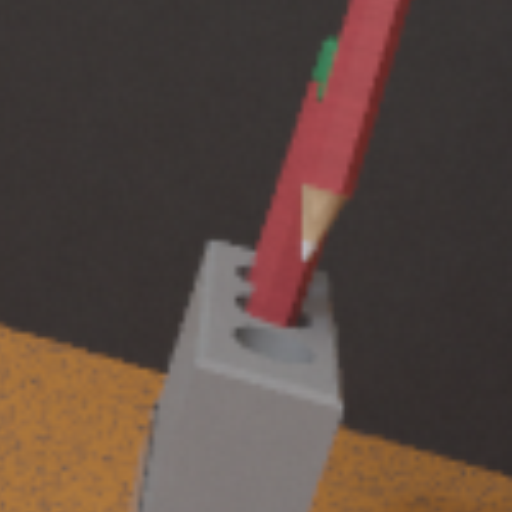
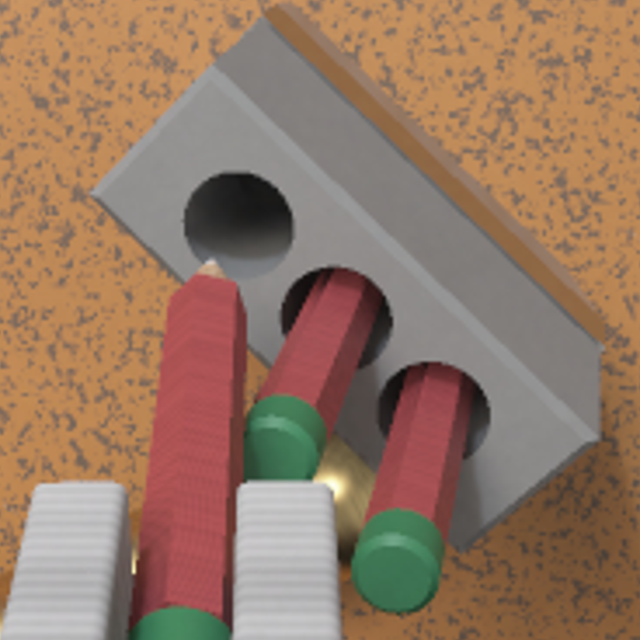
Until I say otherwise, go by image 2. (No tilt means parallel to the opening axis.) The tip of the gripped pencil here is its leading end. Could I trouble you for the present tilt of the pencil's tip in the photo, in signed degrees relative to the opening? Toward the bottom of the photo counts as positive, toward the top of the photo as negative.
-9°
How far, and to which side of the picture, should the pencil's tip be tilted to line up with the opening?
10° to the right
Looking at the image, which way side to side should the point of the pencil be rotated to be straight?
Right
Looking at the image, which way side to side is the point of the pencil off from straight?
Left
